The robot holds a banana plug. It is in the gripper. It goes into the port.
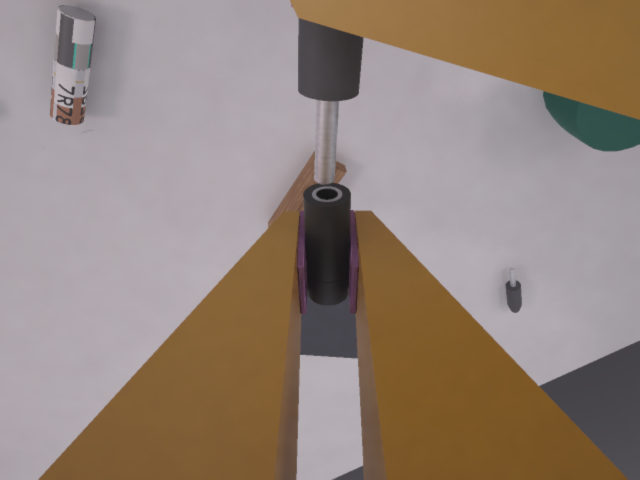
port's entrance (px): (327, 194)
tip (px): (324, 181)
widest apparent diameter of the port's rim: 22 px
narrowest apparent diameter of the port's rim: 11 px
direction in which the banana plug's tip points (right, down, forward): [-0.05, 0.81, 0.58]
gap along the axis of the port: 2.4 mm
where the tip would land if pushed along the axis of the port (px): (324, 192)

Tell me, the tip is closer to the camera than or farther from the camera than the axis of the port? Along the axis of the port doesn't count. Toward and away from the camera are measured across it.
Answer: farther

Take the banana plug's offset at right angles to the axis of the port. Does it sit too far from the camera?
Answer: Yes.

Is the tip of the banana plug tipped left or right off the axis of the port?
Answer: left

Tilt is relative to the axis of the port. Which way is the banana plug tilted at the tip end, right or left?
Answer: Left
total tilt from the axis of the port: 3.1°
